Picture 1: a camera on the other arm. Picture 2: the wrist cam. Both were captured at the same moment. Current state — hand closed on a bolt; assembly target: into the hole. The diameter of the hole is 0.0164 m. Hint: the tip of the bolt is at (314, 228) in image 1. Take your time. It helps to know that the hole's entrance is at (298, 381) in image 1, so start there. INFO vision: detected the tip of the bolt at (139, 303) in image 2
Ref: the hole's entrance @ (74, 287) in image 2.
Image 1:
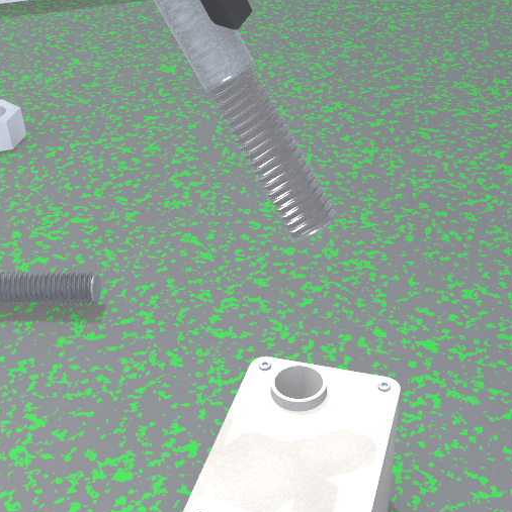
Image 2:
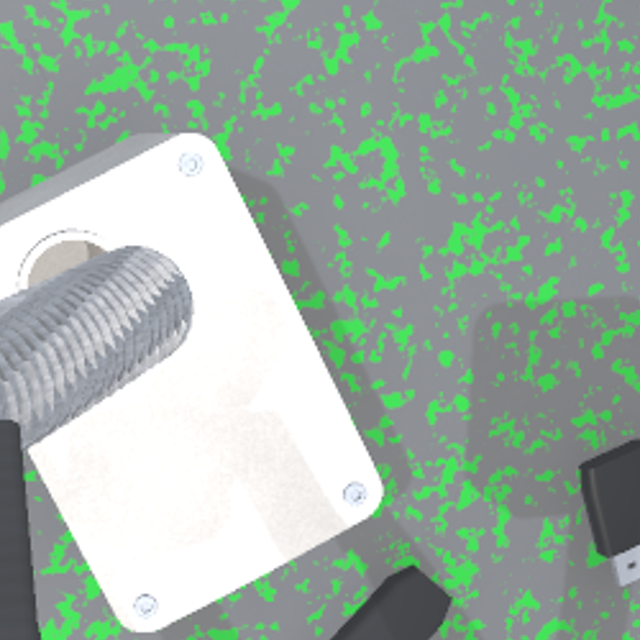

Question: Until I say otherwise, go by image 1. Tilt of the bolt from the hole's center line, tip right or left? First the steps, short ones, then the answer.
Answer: Tip at (314, 228)
50 mm back along its center line: (228, 74)
If it were straight, that would be at (315, 63)
The difference has a component of 89.4 px left
At about 3.76 px/mm, that's 89.4 / 3.76 = 23.8 mm
Its tail end leans asin(23.8 / 50) = 28° that way, so its tip points right
Answer: right

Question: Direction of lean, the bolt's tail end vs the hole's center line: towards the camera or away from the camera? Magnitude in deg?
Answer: 16° away
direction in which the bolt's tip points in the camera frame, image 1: [0.49, 0.81, 0.31]
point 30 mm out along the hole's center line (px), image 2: (92, 308)
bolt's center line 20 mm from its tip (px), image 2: (70, 341)
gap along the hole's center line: 60.8 mm
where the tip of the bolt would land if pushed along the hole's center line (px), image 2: (91, 261)
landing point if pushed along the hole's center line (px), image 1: (313, 379)

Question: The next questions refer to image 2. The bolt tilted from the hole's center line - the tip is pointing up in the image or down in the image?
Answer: up

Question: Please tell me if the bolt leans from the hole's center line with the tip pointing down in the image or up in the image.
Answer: up

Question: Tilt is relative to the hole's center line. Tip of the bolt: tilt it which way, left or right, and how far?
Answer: 31° to the left
